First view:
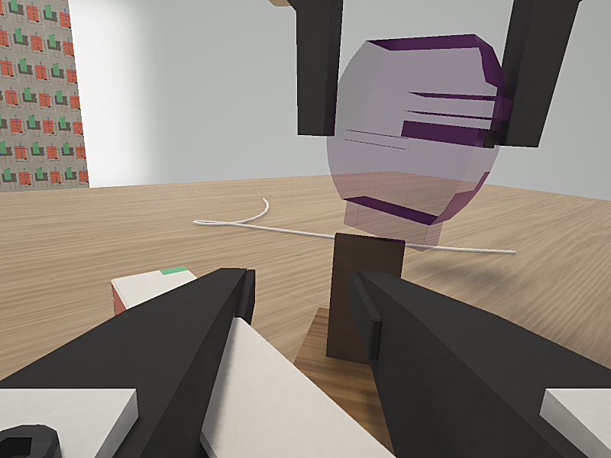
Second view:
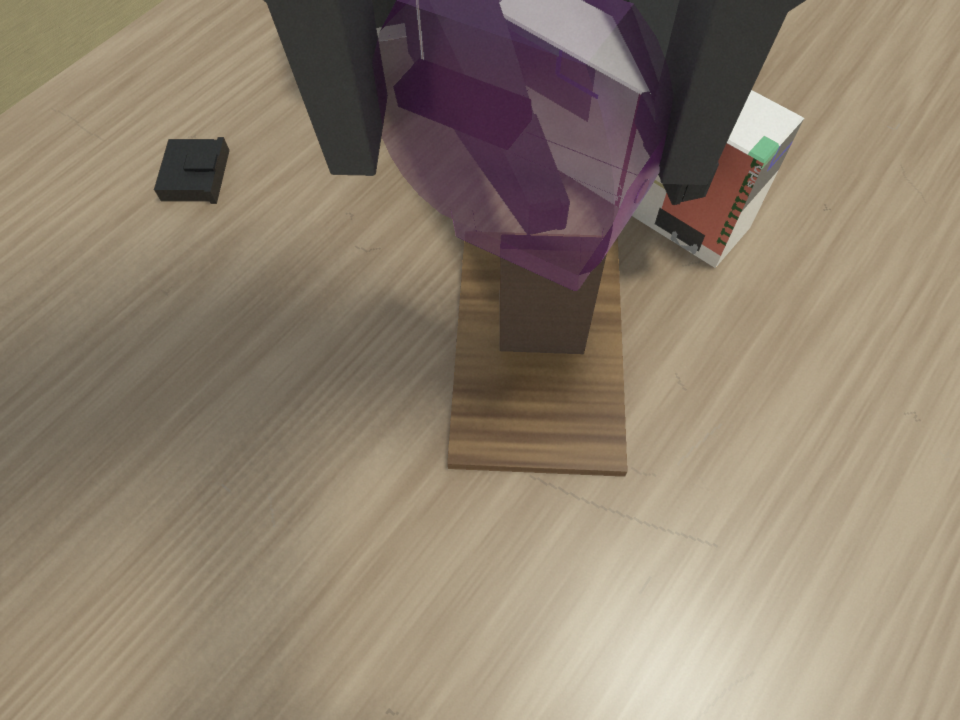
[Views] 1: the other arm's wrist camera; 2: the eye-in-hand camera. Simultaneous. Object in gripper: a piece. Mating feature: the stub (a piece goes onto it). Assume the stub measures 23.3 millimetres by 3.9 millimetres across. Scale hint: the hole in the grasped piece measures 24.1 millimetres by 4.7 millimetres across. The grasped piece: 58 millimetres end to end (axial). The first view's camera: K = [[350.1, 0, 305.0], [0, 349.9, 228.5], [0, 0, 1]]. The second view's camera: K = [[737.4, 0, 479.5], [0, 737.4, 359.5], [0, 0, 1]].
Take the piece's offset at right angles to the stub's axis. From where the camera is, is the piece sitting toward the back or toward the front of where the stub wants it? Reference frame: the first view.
back
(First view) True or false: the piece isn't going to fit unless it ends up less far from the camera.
True
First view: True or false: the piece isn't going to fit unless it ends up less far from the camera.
True
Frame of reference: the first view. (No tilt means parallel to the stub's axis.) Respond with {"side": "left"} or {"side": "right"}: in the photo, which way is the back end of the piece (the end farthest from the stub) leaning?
{"side": "right"}
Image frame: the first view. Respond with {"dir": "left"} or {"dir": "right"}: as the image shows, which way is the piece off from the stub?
{"dir": "right"}
